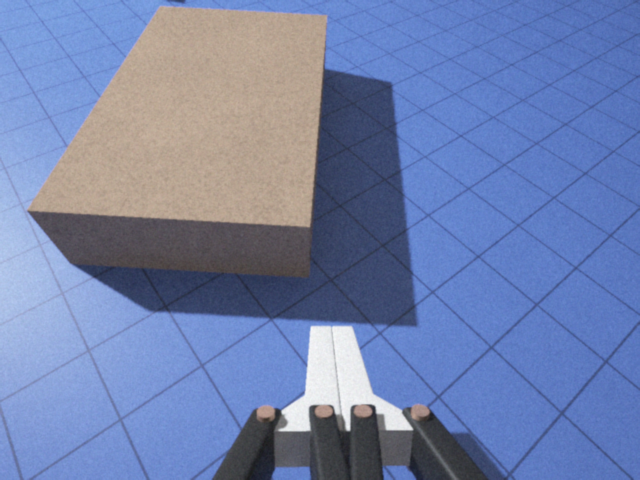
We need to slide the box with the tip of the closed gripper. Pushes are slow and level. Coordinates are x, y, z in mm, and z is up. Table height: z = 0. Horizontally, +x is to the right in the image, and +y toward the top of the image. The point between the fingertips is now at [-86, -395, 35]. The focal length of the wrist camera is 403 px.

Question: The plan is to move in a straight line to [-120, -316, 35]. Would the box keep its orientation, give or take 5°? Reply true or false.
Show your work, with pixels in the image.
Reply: The push goes from [331, 340] to [259, 190].
In the image, it goes mostly up.
The center of mass is at [221, 117]. Projected to the push's height, it's at [217, 97].
The push's line passes through the center of mass.
Pushing up, through the center of mass, slides it with almost no turn.
Answer: true

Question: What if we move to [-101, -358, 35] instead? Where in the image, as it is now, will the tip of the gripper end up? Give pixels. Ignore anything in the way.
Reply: [294, 260]

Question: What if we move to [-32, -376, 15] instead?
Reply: [447, 320]
